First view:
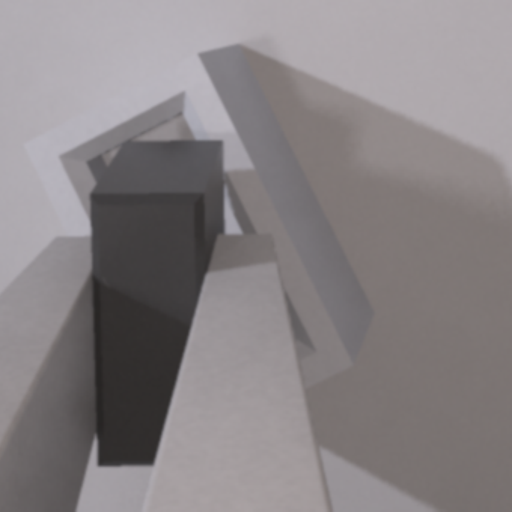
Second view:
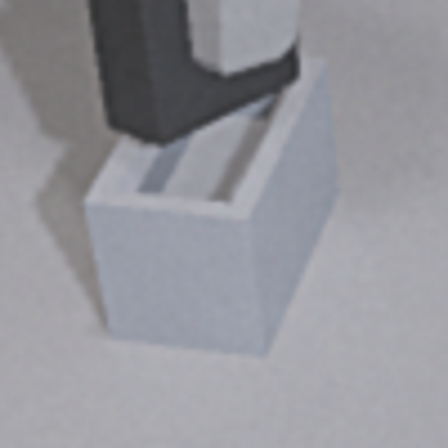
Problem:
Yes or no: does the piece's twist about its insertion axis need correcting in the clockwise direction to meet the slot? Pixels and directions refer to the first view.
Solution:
No
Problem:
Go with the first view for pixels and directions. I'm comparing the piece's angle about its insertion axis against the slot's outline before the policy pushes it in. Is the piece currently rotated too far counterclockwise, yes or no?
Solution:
No.
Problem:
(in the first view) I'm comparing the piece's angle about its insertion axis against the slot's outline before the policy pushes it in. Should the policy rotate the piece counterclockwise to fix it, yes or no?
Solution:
Yes.
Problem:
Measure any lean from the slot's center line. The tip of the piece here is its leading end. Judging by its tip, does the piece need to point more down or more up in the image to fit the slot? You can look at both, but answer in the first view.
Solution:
down
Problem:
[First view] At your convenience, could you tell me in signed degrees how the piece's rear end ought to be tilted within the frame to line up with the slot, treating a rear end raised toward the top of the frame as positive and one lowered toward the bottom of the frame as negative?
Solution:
+7°
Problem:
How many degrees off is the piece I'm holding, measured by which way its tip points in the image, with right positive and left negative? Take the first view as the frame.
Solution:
-7°
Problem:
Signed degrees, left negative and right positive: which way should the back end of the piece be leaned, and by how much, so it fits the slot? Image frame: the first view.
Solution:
-7°
